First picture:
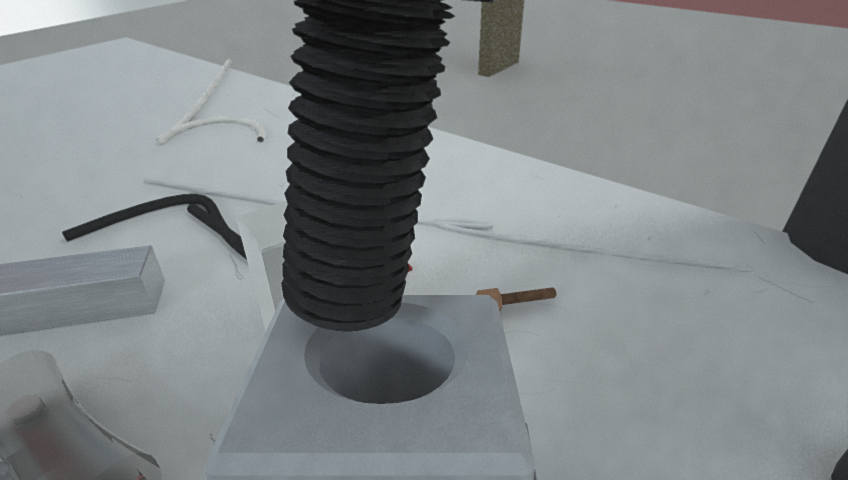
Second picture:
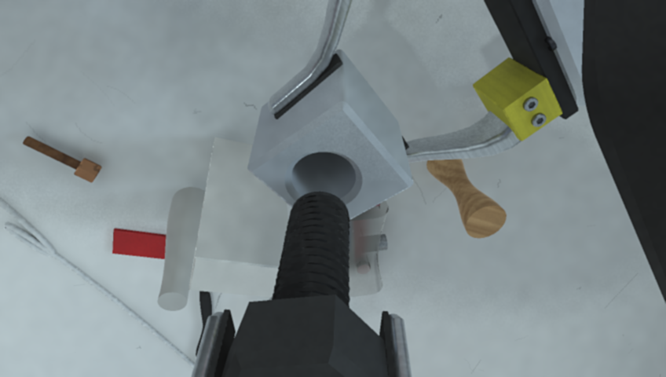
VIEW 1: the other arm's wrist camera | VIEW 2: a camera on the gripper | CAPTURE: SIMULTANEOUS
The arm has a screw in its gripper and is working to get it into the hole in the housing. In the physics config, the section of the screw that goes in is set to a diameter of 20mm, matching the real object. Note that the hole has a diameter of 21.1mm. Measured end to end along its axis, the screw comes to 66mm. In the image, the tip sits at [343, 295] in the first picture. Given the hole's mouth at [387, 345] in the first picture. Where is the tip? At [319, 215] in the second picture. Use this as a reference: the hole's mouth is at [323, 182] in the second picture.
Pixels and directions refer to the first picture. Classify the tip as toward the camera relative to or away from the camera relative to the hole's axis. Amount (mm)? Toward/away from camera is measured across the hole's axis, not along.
Away, 8.4 mm
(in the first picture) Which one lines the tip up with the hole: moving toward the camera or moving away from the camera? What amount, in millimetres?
Toward, 8.4 mm
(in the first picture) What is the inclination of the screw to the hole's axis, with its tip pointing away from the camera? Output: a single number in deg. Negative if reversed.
5
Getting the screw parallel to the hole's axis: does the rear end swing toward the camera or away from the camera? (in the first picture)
Away
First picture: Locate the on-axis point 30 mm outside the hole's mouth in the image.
[379, 158]
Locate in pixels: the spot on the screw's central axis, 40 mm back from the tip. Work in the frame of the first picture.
[371, 40]
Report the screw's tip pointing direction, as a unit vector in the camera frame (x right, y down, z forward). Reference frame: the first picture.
[-0.16, 0.86, 0.49]
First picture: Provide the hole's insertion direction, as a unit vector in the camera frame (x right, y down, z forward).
[0.00, 0.90, 0.43]
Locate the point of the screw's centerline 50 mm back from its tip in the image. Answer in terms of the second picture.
[306, 340]
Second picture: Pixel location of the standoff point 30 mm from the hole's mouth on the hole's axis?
[323, 253]
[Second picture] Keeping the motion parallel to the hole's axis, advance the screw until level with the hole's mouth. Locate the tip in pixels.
[320, 205]
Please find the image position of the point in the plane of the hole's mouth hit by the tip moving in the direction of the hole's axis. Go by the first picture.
[345, 318]
